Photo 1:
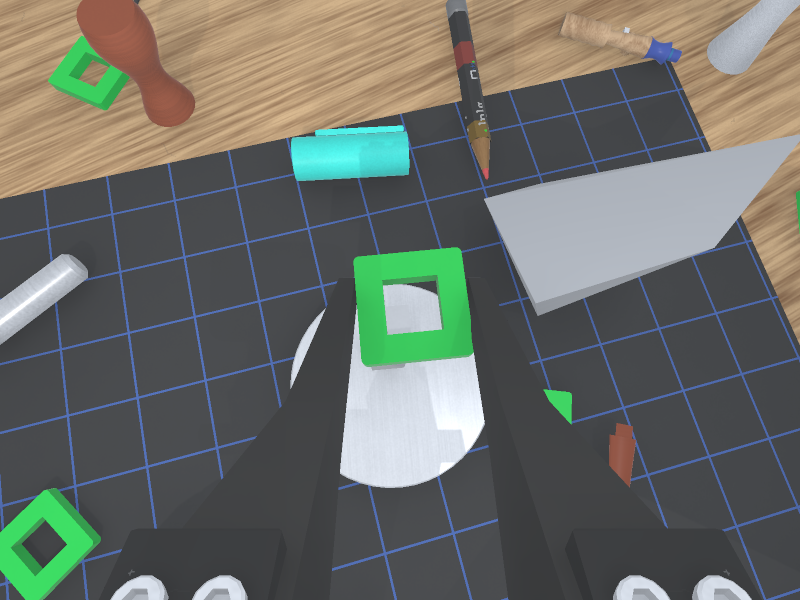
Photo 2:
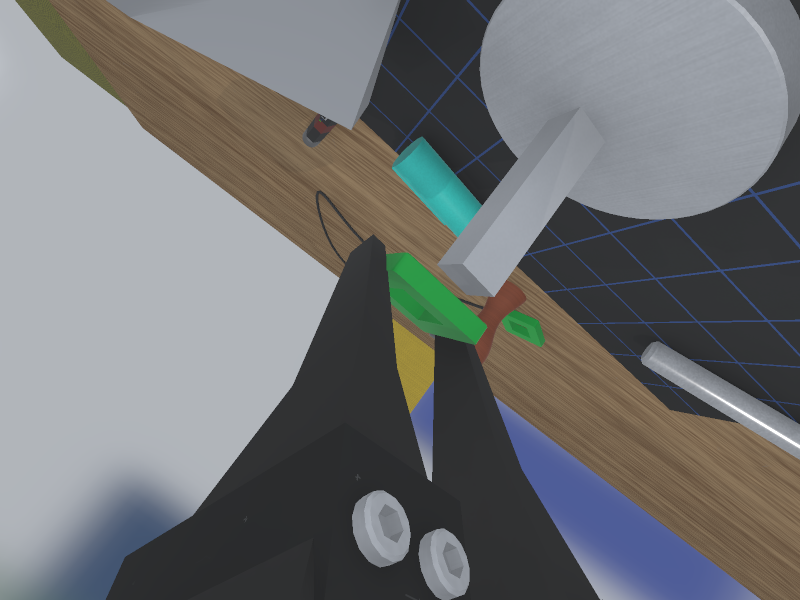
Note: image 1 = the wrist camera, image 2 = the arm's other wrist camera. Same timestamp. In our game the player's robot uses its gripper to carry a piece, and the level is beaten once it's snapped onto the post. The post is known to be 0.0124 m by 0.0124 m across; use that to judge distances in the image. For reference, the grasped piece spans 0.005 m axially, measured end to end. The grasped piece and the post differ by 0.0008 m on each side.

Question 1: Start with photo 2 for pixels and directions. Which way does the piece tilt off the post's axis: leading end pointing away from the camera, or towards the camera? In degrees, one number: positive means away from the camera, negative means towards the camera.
-1
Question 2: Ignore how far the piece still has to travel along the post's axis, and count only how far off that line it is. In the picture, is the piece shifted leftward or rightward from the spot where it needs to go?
It's shifted leftward.
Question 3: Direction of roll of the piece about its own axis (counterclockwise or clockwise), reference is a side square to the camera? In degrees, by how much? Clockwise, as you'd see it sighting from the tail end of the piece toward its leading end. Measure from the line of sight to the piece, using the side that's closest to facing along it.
clockwise, 23 deg
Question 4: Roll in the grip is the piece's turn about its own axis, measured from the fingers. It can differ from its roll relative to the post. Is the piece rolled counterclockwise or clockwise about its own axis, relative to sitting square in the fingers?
counterclockwise
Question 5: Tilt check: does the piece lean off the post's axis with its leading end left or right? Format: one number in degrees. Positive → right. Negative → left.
-1
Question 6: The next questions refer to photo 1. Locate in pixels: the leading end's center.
[412, 309]
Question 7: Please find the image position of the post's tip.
[388, 328]
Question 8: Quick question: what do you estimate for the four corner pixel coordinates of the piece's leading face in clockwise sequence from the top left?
[354, 263], [458, 253], [472, 356], [363, 367]
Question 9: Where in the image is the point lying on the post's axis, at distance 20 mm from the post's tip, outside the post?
[388, 313]
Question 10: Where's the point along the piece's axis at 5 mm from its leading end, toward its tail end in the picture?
[412, 304]
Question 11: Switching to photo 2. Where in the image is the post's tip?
[464, 280]
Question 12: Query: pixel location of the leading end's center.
[422, 289]
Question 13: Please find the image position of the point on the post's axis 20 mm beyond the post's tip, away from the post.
[419, 341]
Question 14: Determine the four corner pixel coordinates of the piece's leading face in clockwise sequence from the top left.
[363, 255], [407, 251], [490, 327], [434, 317]
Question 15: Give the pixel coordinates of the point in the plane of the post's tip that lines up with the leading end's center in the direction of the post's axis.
[442, 263]
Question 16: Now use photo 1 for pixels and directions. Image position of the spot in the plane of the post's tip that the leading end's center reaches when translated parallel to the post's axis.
[410, 315]
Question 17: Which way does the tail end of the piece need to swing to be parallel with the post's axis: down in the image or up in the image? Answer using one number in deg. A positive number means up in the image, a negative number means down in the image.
-1
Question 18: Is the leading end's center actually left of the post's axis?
no
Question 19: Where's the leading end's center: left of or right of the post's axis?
right
